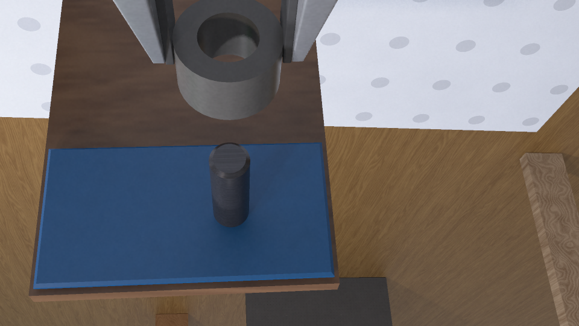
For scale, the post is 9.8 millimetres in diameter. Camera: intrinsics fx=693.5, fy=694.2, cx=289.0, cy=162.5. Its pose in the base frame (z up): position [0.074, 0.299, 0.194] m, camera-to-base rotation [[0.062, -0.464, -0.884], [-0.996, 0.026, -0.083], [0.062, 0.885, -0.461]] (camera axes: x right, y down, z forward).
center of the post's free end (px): (229, 158)
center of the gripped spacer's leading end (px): (228, 77)
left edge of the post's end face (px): (212, 158)
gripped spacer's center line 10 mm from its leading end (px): (228, 42)
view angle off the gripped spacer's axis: 36°
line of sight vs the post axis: 28°
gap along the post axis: 40.8 mm
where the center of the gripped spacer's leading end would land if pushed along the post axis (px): (231, 178)
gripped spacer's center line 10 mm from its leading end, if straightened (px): (227, 43)
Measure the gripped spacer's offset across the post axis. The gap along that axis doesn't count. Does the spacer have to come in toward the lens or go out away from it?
out
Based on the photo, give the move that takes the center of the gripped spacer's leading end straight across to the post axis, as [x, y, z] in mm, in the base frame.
[0.0, 0.4, -5.2]
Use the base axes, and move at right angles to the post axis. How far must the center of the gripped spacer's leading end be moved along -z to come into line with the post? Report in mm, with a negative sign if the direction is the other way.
5.2
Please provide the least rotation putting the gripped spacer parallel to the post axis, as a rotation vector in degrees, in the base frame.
[0, -1, 1]
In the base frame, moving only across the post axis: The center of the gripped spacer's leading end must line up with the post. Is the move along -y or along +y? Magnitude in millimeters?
+y, 0.4 mm
